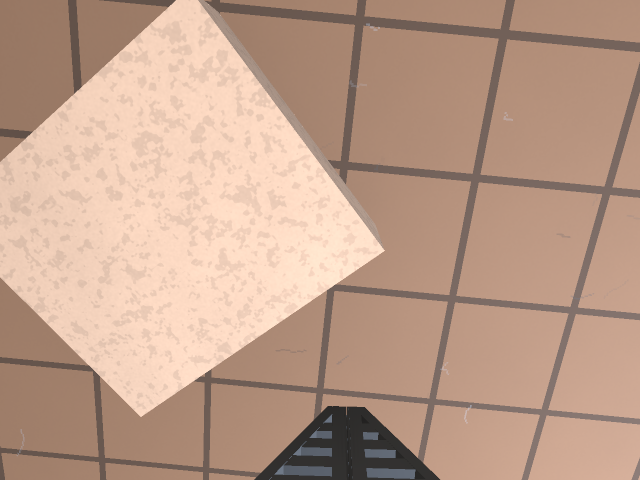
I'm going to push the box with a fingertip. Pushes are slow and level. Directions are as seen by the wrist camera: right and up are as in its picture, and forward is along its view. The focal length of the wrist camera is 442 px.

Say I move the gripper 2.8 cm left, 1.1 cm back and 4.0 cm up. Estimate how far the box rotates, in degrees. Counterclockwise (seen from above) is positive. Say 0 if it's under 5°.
0

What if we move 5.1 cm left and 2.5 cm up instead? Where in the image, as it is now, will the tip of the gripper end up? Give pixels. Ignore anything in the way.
(170, 330)
